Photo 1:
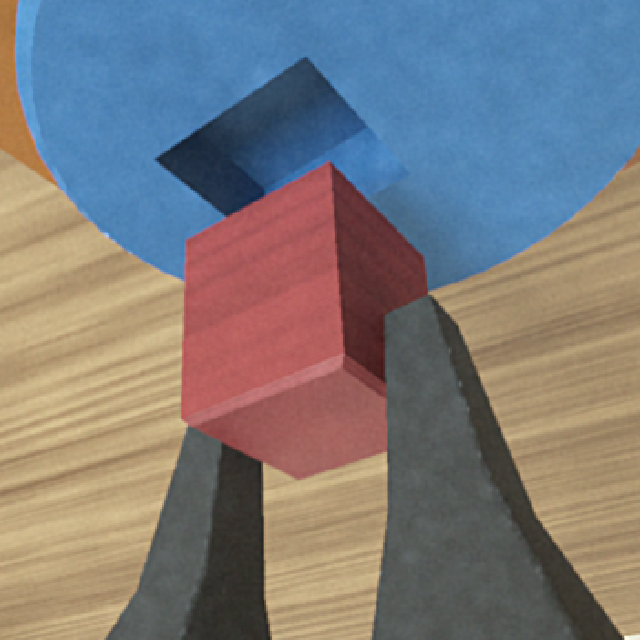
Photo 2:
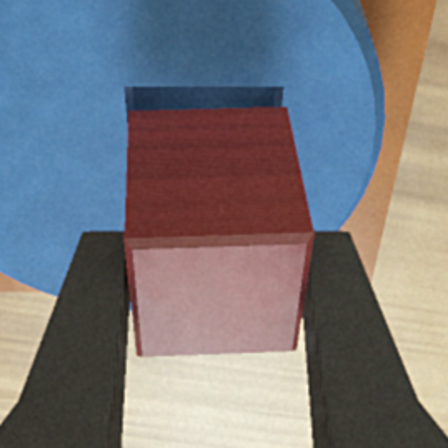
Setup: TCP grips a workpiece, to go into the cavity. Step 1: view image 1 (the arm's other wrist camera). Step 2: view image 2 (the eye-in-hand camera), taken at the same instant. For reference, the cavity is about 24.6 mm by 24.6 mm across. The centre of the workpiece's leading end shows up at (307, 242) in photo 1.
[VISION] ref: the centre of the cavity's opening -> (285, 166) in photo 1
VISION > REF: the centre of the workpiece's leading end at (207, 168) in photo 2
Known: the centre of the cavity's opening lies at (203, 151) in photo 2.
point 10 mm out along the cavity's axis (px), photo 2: (203, 190)
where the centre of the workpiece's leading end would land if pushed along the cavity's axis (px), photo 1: (301, 186)
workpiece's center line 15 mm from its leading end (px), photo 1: (312, 338)
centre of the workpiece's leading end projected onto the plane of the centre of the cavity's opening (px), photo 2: (207, 129)
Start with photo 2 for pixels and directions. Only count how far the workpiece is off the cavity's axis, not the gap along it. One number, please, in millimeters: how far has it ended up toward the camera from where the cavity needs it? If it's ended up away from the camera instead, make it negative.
+4.4 mm
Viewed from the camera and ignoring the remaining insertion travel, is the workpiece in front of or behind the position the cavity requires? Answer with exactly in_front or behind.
in_front
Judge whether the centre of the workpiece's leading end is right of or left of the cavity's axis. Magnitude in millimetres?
0.6 mm right
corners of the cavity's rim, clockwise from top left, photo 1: (153, 159), (306, 55), (410, 174), (269, 251)
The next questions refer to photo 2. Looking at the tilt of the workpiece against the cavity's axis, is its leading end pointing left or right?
left
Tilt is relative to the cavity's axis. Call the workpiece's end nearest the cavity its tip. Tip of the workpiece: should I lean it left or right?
Right.
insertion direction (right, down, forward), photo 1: [-0.08, -0.87, 0.48]
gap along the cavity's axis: 10.0 mm
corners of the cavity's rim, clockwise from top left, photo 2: (123, 86), (283, 86), (273, 208), (134, 208)
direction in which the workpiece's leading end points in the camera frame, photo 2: [-0.05, -0.73, 0.68]
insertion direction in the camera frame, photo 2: [0.00, -0.73, 0.69]
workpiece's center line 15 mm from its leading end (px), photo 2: (212, 235)
